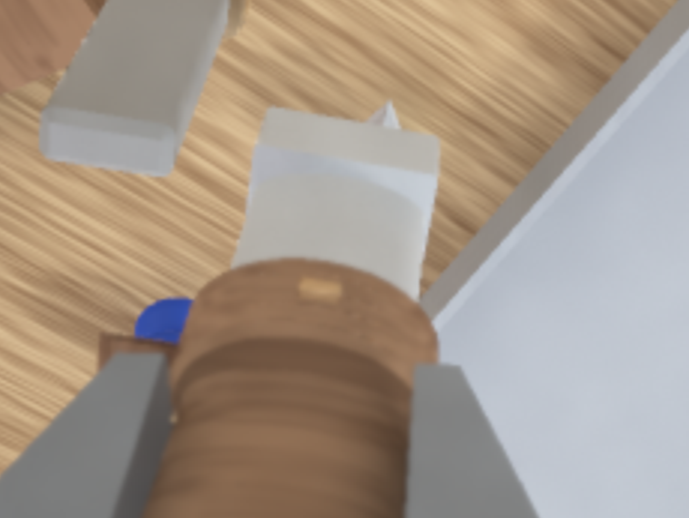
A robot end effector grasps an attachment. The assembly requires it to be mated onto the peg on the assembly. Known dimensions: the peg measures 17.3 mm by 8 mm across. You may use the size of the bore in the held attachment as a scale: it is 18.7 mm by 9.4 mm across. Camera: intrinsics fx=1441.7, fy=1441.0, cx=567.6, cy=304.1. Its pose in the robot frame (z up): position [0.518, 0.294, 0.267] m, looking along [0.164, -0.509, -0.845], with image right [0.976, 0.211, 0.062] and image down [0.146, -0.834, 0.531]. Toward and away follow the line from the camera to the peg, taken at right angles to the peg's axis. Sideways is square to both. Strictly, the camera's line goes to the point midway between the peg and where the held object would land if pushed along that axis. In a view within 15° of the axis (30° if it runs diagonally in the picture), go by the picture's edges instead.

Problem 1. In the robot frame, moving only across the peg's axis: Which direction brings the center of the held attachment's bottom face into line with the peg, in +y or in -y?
-y
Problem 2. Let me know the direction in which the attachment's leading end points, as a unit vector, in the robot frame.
[0.02, 0.00, -1.00]
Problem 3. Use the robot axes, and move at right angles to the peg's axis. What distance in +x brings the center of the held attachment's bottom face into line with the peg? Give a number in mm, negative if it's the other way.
-32
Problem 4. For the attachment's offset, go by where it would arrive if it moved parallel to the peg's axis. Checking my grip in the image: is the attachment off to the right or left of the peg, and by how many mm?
Right, 30 mm
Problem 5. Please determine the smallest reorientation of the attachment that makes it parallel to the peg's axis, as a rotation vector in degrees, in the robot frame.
[0, 1, 0]
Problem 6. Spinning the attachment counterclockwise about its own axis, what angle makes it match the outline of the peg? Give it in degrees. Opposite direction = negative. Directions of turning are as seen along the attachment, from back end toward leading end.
0
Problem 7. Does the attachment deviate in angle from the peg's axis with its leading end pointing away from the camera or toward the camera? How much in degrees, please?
0°
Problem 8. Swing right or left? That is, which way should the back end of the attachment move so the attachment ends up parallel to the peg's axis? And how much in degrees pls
right, 1°
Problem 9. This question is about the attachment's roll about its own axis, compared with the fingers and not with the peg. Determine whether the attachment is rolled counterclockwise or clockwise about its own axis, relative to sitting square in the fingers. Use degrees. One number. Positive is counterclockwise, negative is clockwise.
-8
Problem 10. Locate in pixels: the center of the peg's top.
(104, 147)
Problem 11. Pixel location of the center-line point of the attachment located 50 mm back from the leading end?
(305, 383)
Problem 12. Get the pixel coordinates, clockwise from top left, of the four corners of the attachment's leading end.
(266, 104), (441, 135), (425, 223), (256, 194)
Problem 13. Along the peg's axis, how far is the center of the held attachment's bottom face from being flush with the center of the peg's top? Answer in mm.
4 mm
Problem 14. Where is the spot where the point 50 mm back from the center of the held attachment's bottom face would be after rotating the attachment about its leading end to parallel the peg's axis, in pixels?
(315, 386)
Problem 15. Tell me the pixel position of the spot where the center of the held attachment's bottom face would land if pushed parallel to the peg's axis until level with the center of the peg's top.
(350, 152)
